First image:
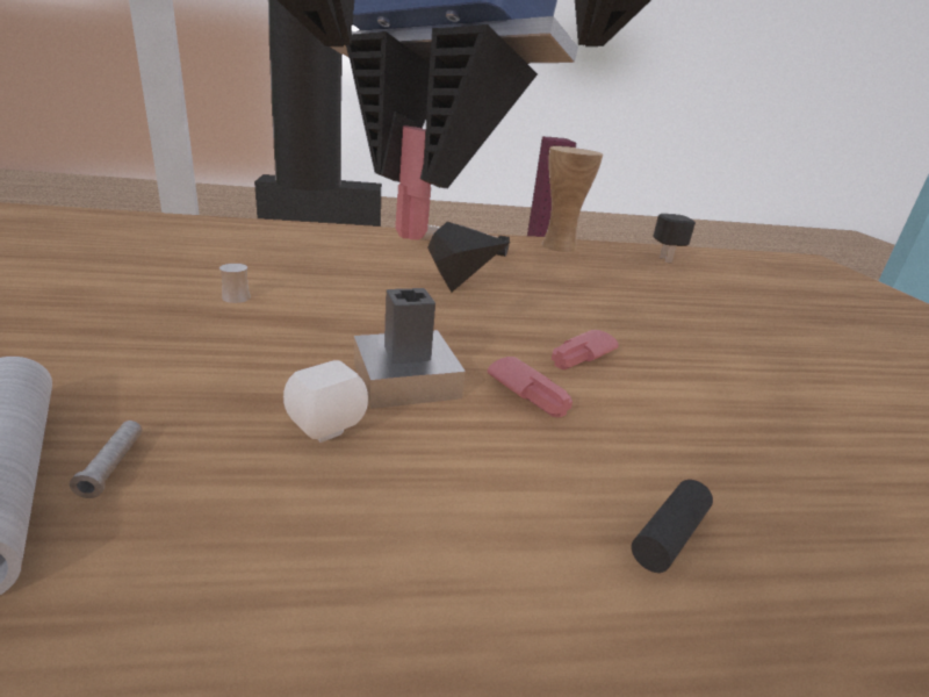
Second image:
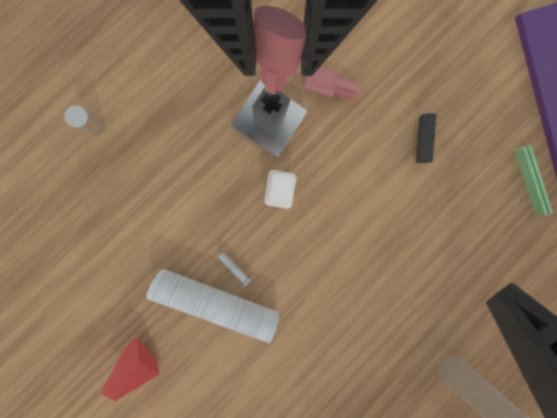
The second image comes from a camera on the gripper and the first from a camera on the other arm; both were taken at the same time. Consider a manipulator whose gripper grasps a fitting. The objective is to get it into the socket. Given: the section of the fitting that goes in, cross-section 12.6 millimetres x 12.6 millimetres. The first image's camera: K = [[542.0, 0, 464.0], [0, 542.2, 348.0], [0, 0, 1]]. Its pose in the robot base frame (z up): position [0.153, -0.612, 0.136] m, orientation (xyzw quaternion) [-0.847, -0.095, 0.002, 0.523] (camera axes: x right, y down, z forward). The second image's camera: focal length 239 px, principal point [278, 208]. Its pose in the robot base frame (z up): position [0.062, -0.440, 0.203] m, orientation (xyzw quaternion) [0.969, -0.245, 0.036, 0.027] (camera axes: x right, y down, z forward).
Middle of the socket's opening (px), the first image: [410, 295]
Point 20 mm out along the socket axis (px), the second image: [273, 88]
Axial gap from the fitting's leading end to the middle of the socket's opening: 27.4 mm
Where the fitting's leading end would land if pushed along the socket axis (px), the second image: [271, 105]
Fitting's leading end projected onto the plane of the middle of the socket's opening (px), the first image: [407, 296]
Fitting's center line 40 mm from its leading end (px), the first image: [418, 137]
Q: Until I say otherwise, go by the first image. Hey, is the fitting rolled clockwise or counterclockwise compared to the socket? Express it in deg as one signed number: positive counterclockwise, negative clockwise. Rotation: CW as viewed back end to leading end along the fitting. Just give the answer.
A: 11
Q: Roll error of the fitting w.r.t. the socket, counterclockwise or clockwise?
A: Counterclockwise
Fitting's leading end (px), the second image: [273, 85]
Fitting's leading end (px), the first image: [410, 237]
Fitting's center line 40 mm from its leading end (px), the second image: [280, 29]
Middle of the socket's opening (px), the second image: [271, 103]
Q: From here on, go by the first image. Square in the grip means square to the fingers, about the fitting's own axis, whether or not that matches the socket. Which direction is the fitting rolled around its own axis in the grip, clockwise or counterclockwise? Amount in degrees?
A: Clockwise, 21°
